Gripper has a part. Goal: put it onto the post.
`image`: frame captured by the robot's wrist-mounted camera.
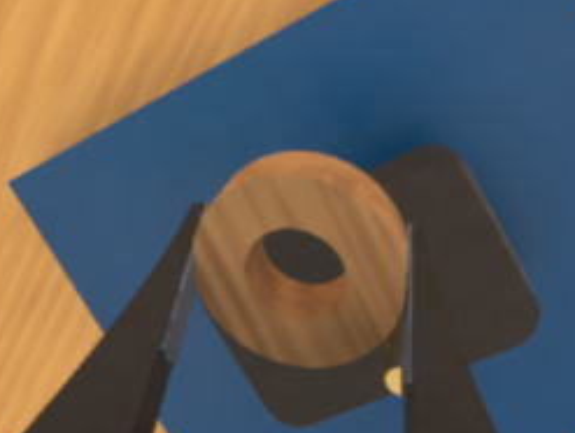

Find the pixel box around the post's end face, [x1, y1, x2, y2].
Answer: [385, 367, 415, 394]
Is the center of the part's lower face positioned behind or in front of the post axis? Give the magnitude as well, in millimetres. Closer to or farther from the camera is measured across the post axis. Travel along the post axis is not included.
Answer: 33.6 mm in front
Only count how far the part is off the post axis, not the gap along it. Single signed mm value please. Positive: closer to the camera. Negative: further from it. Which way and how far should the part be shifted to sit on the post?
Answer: -33.6
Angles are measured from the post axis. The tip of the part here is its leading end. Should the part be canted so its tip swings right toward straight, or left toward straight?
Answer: Left
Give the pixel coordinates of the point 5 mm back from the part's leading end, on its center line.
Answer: (301, 259)
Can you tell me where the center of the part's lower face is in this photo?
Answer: (307, 242)
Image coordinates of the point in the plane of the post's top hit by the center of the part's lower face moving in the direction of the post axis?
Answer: (315, 220)
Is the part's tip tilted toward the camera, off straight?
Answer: Yes.
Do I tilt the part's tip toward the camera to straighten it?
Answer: No.
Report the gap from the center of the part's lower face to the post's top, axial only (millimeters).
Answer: 8.6
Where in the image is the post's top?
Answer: (400, 381)
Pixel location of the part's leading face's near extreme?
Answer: (316, 152)
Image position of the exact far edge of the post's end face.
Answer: (398, 394)
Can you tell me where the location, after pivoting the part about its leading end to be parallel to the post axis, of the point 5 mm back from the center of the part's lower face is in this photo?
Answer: (302, 257)
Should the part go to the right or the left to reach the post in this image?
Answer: The right
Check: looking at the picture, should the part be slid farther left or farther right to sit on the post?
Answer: Farther right
